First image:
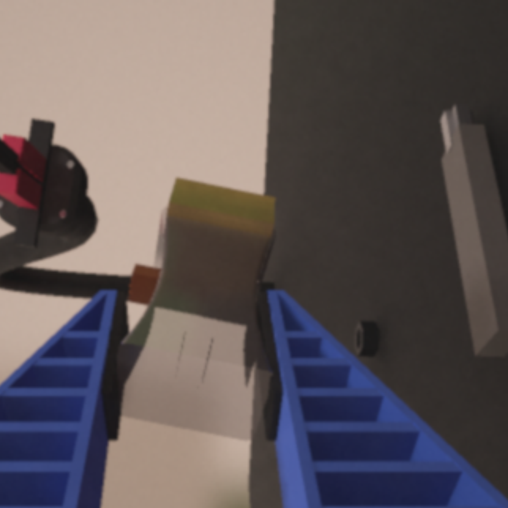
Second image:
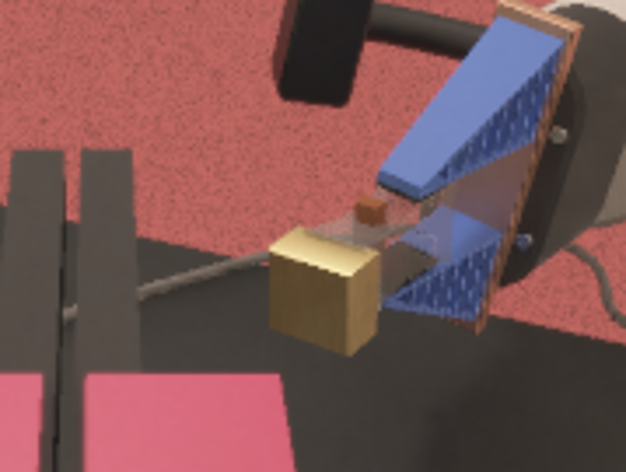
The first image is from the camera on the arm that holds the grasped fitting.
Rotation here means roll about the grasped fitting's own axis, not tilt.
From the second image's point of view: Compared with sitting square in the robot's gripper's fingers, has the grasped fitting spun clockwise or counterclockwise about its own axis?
counterclockwise
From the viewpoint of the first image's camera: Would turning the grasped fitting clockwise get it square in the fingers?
no
